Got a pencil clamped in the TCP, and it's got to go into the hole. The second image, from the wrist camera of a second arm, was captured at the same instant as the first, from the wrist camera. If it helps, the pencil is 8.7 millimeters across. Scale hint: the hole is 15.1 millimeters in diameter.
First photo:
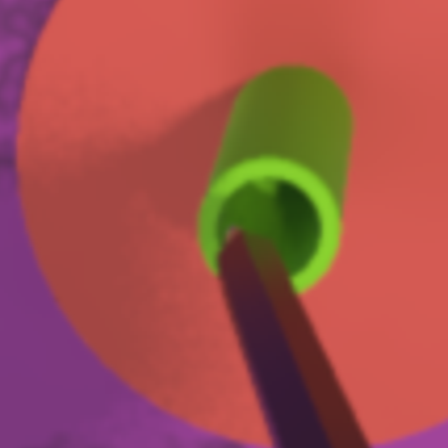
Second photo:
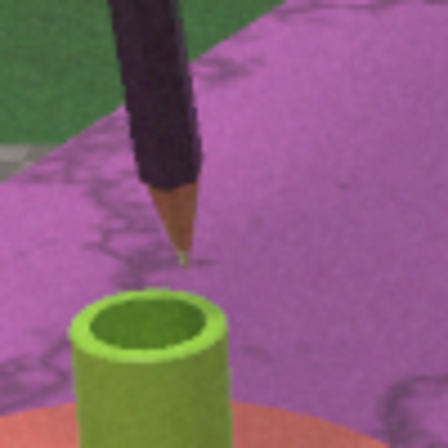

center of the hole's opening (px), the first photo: x=269, y=229
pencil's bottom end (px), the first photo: x=232, y=230
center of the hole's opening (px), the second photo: x=148, y=323
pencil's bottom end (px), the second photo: x=186, y=268
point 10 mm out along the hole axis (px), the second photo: x=143, y=253
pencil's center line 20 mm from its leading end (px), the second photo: x=167, y=146
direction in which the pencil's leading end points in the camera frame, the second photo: [0.14, 0.76, 0.64]
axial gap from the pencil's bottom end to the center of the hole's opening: 7.5 mm
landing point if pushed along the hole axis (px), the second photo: x=190, y=320
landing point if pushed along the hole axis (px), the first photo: x=238, y=206
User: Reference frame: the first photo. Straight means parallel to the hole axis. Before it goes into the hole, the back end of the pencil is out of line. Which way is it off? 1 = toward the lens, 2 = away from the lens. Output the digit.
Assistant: 1
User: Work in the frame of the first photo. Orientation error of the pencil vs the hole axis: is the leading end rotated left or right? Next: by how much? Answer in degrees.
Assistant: 10 degrees left
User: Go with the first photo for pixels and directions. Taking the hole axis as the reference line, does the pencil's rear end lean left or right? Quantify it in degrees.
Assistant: 10 degrees right
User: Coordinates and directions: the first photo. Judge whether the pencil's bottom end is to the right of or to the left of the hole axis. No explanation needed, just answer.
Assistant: left
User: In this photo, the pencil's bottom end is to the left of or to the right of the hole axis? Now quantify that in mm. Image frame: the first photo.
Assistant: 4.9 mm left
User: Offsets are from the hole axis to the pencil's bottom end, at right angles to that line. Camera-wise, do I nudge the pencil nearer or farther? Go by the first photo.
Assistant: farther
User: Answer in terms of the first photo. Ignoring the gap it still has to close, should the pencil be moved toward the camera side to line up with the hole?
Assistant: No
